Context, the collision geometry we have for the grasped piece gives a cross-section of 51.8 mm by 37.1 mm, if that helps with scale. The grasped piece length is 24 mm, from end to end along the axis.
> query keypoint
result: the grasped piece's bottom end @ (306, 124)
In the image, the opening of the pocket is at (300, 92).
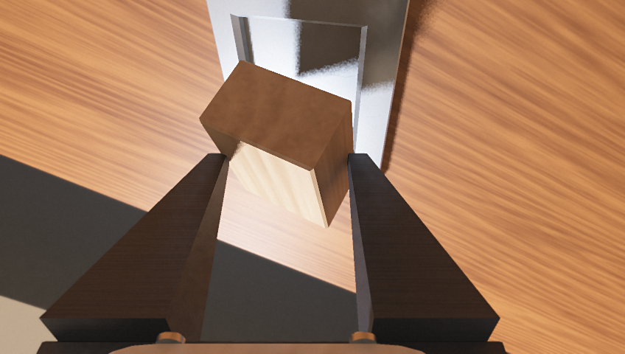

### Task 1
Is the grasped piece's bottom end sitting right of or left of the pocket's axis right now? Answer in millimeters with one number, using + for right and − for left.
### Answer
5.2
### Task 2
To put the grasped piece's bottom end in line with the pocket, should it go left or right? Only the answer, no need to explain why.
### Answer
Left
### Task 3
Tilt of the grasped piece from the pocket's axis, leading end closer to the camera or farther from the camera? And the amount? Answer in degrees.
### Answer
Closer, 20°
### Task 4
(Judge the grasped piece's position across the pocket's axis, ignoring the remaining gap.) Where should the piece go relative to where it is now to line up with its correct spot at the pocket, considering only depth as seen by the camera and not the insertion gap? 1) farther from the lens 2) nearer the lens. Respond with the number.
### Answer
1
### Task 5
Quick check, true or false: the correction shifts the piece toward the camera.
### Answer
False
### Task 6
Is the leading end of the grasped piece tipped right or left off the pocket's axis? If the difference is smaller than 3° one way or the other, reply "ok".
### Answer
Right
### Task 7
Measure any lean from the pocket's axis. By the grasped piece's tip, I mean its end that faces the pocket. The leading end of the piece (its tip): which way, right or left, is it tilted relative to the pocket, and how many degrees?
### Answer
Right, 13°
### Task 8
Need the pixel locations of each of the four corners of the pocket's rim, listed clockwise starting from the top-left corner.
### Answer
(236, 19), (360, 30), (350, 150), (256, 138)
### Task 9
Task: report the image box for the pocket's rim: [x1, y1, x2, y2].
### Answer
[236, 19, 360, 150]
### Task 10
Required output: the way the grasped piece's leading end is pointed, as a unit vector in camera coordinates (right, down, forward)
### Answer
[0.47, -0.82, 0.31]
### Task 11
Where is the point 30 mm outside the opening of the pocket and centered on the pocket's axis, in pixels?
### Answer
(282, 149)
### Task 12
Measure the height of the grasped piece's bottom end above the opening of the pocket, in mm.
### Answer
19.8 mm
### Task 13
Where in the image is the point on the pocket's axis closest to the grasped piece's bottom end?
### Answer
(289, 128)
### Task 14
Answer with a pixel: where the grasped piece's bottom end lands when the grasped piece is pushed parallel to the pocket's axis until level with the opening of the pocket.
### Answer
(316, 88)
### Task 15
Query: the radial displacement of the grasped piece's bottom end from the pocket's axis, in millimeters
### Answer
6.8 mm
